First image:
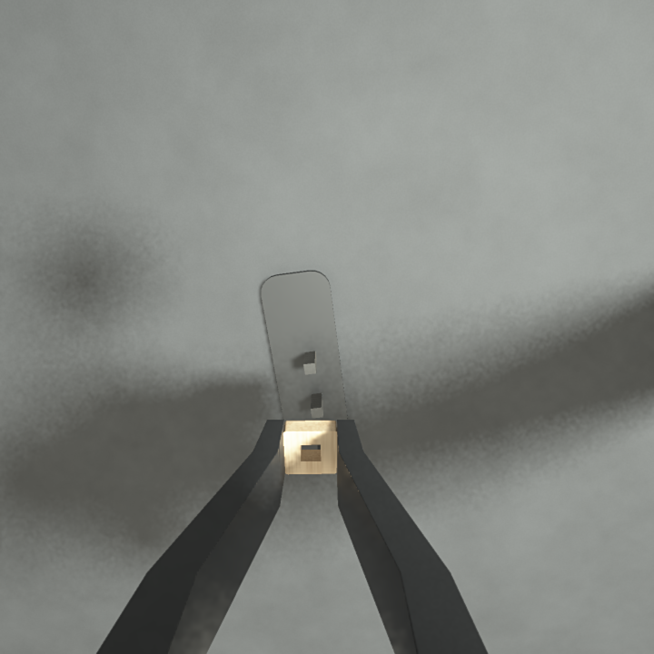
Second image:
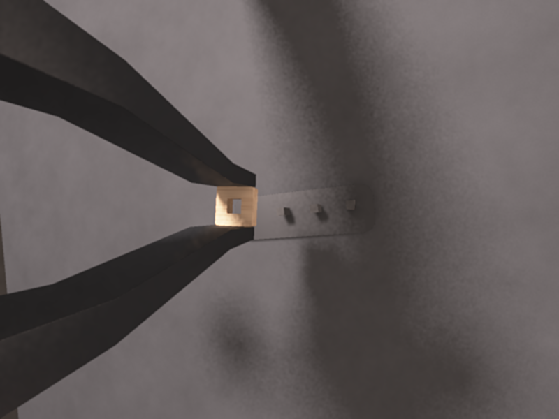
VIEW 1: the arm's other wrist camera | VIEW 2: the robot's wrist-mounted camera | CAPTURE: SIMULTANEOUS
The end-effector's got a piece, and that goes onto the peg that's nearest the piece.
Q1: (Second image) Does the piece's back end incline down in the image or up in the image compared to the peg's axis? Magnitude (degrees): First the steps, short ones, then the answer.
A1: Leading end at (239, 206)
10 mm back along its center line: (232, 206)
If it were straight, that would be at (230, 206)
The difference has a component of 0.2 px up in the image
At about 1.85 px/mm, that's 0.2 / 1.85 = 0.1 mm
Its back end leans asin(0.1 / 10) = 1° that way, so its leading end points down in the image
So: up, 1°

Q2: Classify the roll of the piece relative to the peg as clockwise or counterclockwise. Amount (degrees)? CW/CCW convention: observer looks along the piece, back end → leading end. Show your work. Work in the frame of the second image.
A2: Across its leading end, its midline runs from (238, 225) to (240, 188)
Matched to the peg, that would run from (240, 225) to (238, 188)
So it's rolled about 7° clockwise
So: clockwise, 7°

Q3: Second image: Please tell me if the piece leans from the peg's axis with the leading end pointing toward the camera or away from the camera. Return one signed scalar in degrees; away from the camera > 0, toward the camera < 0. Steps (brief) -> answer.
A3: Leading end at (239, 206)
10 mm back along its center line: (232, 206)
If it were straight, that would be at (230, 206)
The difference has a component of 1.3 px toward the camera
At about 1.65 px/mm, that's 1.3 / 1.65 = 0.8 mm
Its back end leans asin(0.8 / 10) = 5° that way, so its leading end points away from the camera
So: 5
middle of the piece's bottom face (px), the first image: (310, 441)
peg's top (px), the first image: (309, 369)
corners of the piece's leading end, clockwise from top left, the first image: (284, 420), (336, 420), (335, 461), (286, 462)
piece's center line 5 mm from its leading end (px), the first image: (310, 449)
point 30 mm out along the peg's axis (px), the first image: (308, 391)
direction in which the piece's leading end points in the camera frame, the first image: [-0.02, -0.39, 0.92]
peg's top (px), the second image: (280, 211)
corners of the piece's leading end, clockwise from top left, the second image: (223, 187), (258, 188), (256, 226), (221, 224)
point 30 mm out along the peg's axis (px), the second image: (267, 211)
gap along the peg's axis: 76.7 mm
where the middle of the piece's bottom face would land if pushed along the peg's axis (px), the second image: (280, 208)
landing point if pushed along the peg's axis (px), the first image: (314, 369)
